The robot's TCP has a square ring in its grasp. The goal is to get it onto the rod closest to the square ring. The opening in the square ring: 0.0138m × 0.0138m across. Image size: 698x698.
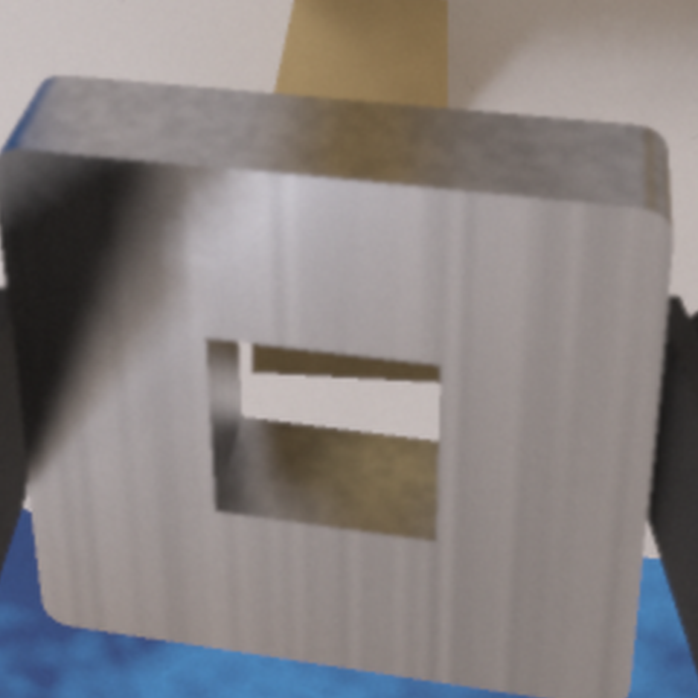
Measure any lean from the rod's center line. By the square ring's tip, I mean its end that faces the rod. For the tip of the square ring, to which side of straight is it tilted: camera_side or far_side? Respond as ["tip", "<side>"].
["tip", "camera_side"]
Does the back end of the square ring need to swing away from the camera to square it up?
No
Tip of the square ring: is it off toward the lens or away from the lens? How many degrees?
Toward the lens, 6°
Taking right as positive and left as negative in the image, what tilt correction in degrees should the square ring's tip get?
-5°
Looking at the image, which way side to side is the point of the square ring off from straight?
Right
